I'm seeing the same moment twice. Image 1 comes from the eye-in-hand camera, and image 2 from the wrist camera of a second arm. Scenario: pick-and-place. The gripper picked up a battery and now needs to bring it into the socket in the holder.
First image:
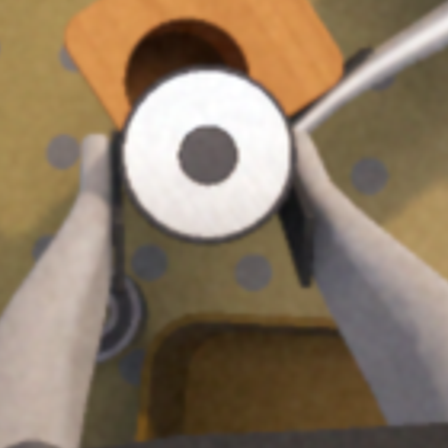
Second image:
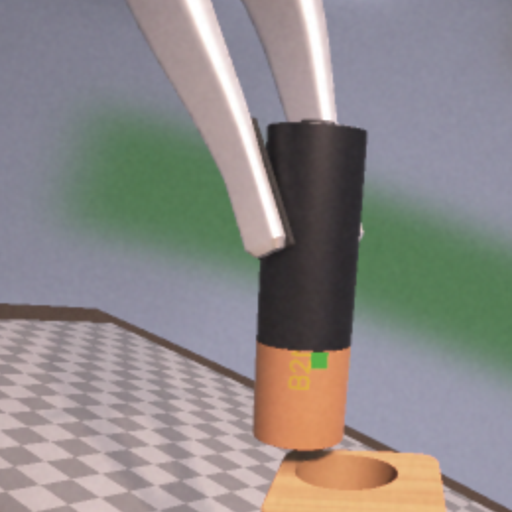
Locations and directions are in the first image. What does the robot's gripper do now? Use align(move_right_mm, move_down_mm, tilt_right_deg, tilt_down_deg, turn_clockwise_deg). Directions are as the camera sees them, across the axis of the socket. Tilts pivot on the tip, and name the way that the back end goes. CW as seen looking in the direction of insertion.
align(0.8, -14.9, 1, 4, 0)

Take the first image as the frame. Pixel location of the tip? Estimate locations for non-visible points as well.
(184, 165)

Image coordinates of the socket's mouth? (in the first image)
(187, 80)

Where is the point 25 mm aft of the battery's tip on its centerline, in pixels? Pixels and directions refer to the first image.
(190, 162)

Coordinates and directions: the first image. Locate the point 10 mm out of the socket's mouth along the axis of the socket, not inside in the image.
(190, 79)

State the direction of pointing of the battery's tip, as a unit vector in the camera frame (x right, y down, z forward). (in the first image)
[0.03, 0.01, 1.00]

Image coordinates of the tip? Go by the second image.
(297, 435)

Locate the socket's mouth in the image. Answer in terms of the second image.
(346, 471)

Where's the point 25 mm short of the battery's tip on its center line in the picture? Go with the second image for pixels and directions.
(304, 329)

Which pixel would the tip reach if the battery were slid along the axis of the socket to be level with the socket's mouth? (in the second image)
(297, 456)

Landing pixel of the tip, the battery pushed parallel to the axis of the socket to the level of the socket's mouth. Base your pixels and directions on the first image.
(182, 163)
